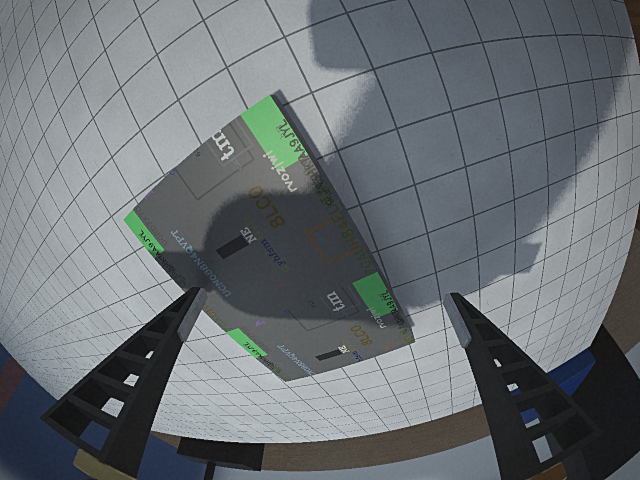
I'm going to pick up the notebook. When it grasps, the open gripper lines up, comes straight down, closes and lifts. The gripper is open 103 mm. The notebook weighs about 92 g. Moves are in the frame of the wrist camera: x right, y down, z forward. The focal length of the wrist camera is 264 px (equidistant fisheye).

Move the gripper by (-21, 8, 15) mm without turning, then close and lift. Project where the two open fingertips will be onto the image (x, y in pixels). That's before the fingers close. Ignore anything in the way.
(184, 300) and (389, 310)

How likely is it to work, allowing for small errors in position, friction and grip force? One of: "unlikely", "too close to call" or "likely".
unlikely
